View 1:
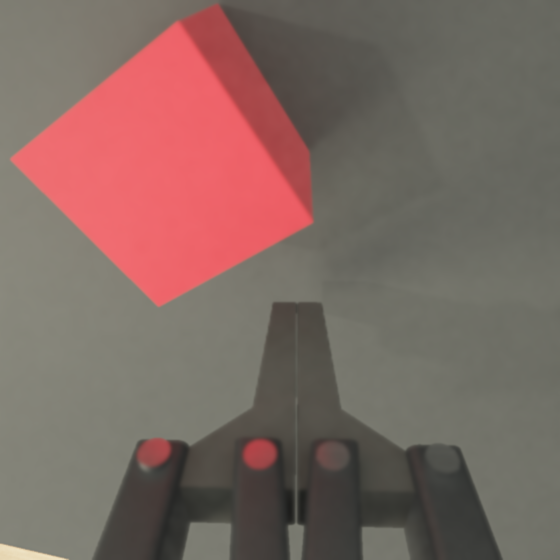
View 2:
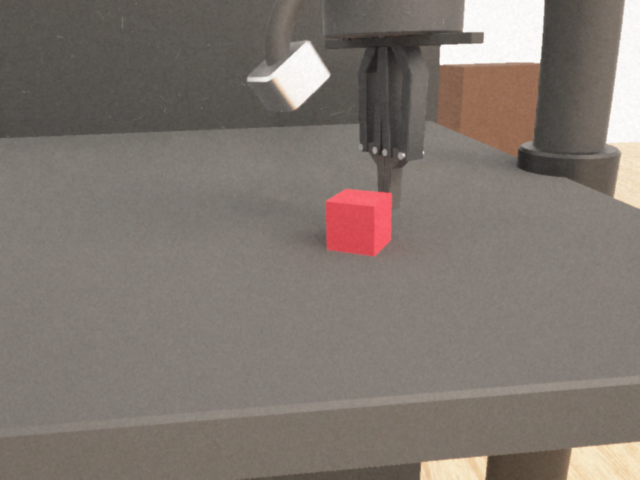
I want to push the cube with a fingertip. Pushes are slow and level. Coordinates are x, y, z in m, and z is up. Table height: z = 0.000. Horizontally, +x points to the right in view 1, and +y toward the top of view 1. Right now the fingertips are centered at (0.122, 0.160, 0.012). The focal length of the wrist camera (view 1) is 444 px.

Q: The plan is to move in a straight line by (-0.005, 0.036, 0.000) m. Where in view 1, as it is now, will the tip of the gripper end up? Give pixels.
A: (275, 164)

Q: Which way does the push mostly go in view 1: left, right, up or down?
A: up

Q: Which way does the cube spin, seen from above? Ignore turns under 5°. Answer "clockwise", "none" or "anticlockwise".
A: anticlockwise
